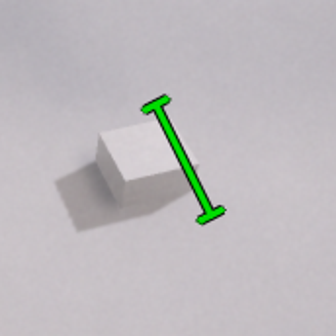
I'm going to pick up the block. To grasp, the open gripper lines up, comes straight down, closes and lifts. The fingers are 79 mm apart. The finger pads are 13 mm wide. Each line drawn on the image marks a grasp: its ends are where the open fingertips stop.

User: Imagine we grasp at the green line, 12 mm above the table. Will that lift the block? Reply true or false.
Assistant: true
